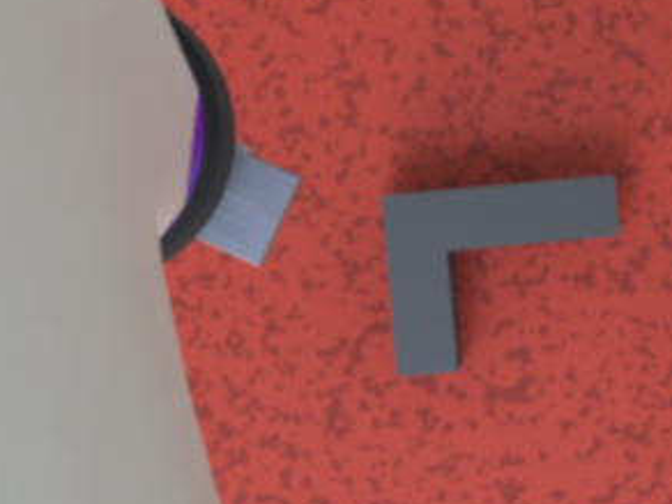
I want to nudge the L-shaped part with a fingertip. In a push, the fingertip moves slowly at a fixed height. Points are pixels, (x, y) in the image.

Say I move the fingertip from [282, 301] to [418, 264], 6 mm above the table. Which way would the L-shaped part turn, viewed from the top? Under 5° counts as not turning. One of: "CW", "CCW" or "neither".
neither
